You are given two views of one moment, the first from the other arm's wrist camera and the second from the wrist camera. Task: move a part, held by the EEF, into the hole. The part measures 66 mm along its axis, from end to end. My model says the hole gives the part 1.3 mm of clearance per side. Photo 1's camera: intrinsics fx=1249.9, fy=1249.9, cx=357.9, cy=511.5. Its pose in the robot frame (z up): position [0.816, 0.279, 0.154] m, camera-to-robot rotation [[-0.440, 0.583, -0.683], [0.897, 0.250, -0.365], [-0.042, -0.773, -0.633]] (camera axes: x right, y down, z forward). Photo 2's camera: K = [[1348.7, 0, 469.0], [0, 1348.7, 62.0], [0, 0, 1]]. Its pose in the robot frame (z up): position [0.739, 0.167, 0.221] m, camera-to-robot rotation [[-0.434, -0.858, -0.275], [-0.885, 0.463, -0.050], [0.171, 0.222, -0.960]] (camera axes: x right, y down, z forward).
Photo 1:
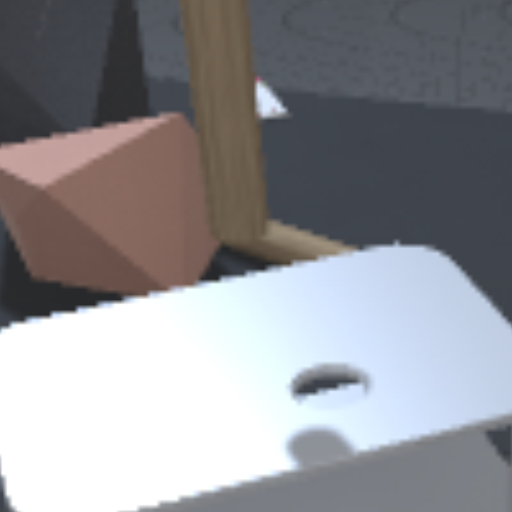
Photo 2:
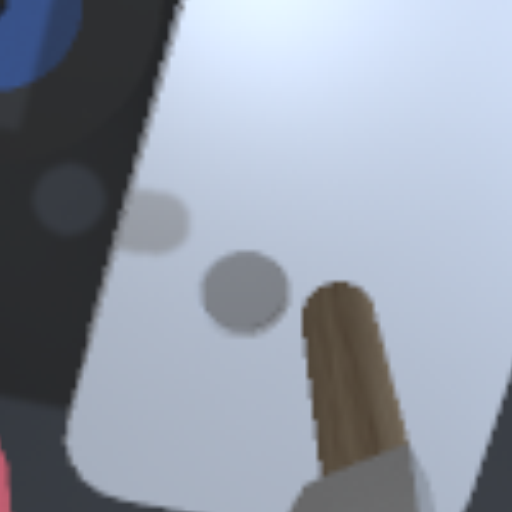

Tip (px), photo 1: (239, 229)
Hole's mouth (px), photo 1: (331, 385)
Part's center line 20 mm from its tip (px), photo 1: (224, 93)
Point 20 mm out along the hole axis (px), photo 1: (323, 269)
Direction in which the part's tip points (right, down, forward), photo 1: [0.04, 0.77, 0.63]
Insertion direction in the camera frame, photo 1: [0.04, 0.77, 0.63]
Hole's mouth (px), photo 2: (243, 294)
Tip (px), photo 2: (337, 316)
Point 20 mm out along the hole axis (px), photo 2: (244, 358)
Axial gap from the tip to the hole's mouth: 25 mm
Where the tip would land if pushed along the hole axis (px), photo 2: (324, 243)
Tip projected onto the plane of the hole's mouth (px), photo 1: (255, 372)

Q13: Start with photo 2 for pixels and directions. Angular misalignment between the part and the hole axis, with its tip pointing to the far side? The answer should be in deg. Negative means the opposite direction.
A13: 0.0

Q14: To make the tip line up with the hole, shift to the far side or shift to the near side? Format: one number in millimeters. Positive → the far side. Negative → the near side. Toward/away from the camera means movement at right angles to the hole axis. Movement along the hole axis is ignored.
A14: +6

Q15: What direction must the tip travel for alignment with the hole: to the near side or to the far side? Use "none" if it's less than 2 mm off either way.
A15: Far side
